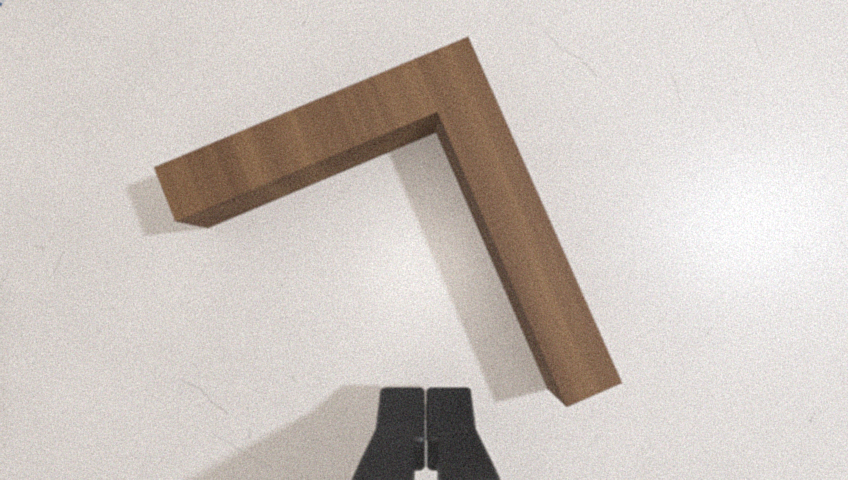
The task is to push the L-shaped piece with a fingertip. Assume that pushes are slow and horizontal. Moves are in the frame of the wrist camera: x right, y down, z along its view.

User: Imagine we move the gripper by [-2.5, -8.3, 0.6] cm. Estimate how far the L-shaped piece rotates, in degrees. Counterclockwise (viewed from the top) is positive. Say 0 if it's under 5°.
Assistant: -23

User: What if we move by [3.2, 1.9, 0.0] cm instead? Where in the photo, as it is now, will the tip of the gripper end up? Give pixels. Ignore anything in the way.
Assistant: [558, 477]
